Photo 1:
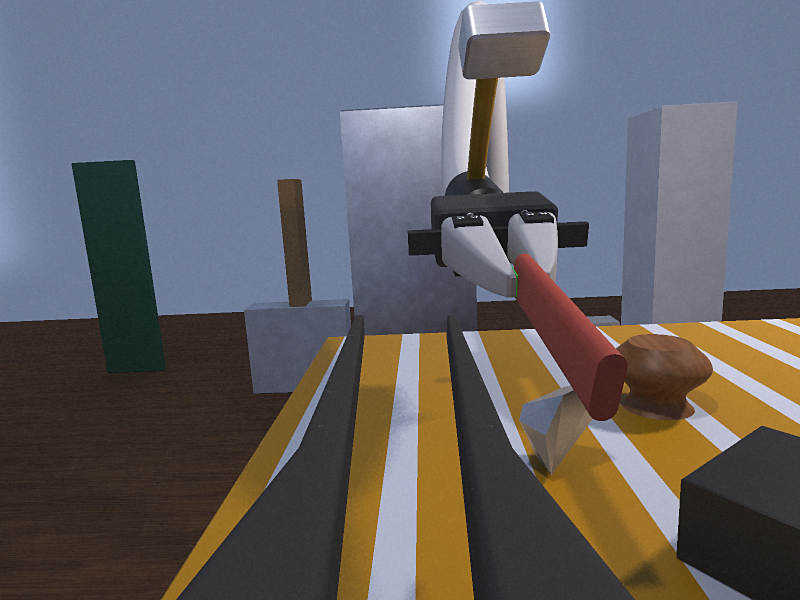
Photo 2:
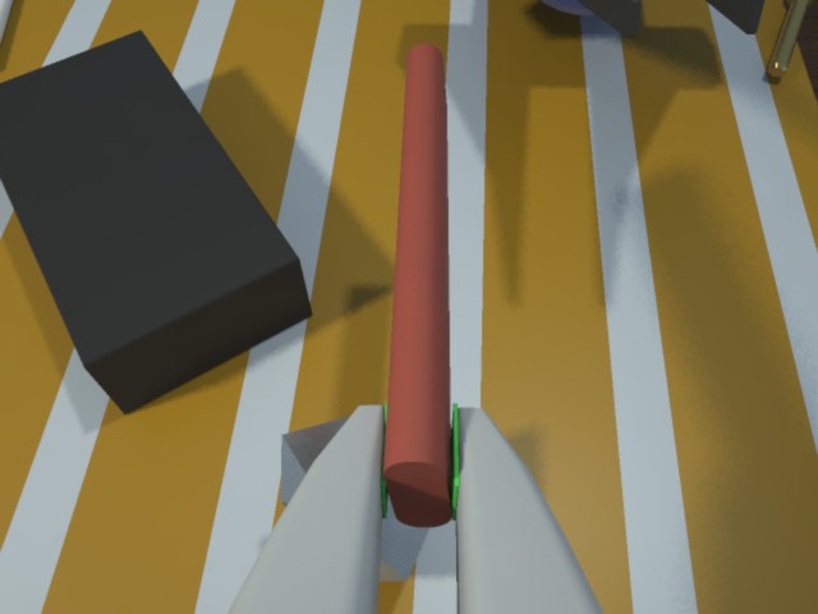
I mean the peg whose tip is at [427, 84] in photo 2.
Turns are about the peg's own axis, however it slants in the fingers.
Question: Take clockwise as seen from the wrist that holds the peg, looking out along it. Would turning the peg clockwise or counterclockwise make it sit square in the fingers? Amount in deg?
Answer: Clockwise, 6 degrees
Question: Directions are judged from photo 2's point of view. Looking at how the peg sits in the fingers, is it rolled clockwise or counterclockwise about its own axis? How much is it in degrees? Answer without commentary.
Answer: Counterclockwise, 6 degrees
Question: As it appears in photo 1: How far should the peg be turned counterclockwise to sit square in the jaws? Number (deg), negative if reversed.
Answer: 6
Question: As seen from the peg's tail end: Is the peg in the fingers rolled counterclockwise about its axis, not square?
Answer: Yes
